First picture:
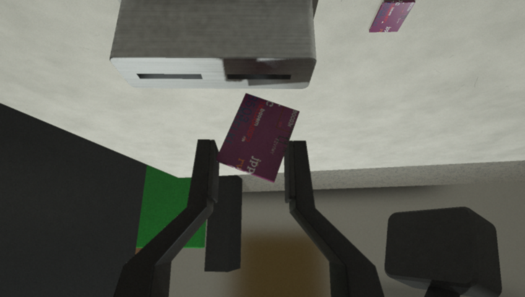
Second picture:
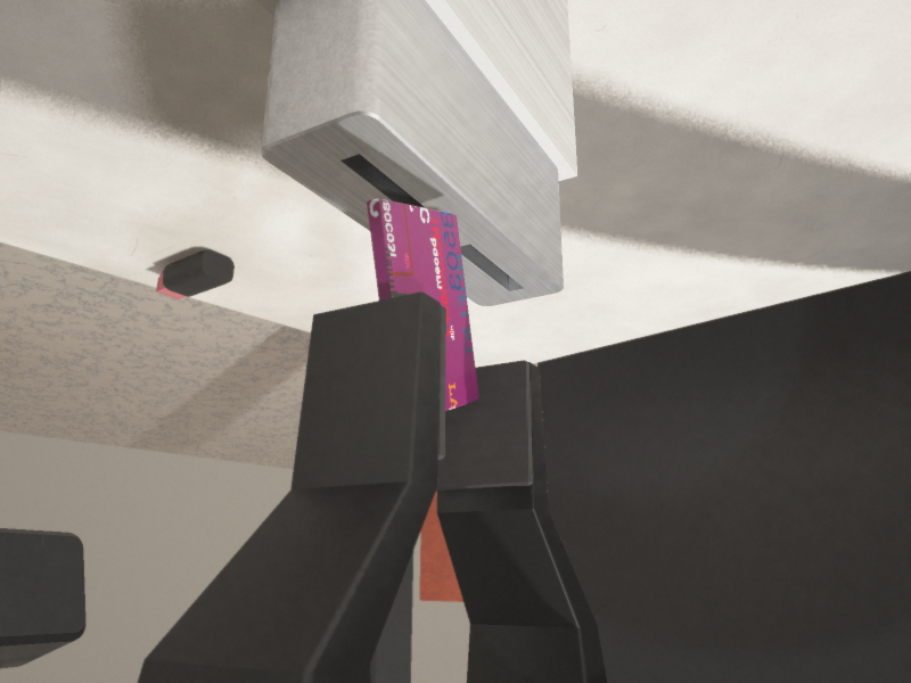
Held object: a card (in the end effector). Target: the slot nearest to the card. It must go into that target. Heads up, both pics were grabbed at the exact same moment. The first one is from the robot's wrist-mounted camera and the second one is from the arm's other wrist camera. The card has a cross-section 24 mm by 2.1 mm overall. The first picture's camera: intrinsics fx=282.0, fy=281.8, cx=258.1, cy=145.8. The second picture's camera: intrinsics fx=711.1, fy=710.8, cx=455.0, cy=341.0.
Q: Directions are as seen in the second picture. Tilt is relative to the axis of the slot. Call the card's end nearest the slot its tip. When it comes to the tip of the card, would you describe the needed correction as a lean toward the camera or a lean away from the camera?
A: Away

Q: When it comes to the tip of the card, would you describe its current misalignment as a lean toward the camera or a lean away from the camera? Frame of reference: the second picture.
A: Toward

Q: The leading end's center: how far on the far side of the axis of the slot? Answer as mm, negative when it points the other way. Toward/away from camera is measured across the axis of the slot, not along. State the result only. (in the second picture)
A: -9.1

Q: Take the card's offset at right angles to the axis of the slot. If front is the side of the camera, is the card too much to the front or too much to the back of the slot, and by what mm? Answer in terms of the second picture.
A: Too much to the front, 9.1 mm.
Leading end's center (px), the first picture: (272, 102)
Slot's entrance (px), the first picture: (259, 76)
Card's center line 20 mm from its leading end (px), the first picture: (255, 144)
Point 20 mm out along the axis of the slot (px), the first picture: (258, 122)
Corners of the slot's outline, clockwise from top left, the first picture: (226, 74), (291, 74), (290, 79), (227, 79)
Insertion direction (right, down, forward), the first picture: [0.00, -0.95, 0.32]
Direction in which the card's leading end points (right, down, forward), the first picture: [0.35, -0.87, 0.35]
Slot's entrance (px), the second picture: (396, 193)
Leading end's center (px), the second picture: (415, 208)
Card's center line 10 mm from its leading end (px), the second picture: (423, 271)
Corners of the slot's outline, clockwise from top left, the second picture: (340, 160), (359, 153), (443, 222), (426, 227)
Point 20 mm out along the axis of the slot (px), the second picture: (392, 302)
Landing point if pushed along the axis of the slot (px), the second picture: (416, 165)
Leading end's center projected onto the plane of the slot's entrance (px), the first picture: (272, 87)

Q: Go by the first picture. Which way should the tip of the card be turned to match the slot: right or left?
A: Left

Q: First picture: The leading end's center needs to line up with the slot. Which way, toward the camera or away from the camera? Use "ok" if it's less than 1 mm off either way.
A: Toward
